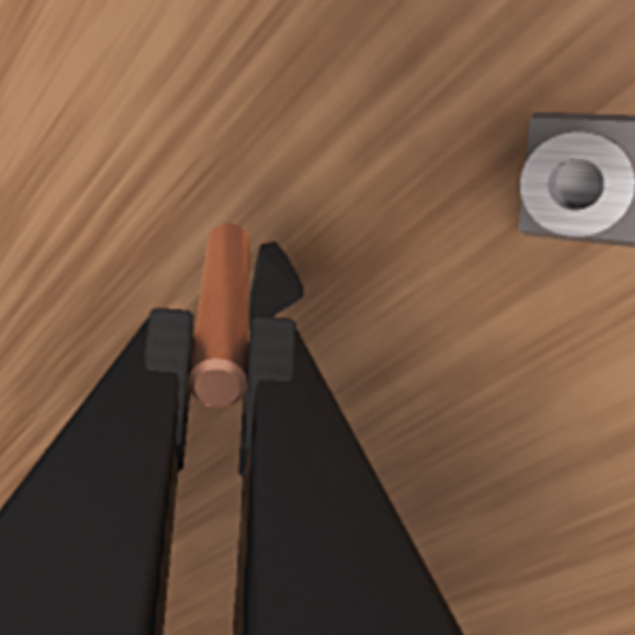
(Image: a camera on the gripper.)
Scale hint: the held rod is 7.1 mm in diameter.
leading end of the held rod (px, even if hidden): (228, 240)
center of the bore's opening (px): (575, 184)
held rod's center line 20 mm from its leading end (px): (224, 300)
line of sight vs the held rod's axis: 26°
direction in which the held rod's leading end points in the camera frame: [0.05, -0.43, 0.90]
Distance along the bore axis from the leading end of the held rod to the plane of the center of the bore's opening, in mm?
Unclear from nearly end-on: probably 8 to 22 mm. A side view would help.
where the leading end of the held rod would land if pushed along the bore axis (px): (258, 233)
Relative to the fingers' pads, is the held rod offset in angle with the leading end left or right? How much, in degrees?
0°
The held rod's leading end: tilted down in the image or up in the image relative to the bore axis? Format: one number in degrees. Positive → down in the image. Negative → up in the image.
-25
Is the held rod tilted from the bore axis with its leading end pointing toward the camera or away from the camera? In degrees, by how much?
away, 20°
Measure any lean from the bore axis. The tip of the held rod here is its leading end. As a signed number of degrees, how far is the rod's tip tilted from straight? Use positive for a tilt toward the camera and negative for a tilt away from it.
-20°
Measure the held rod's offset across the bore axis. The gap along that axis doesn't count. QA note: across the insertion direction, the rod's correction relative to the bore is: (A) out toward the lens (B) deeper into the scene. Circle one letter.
A
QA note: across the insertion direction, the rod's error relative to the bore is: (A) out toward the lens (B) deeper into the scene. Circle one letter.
B
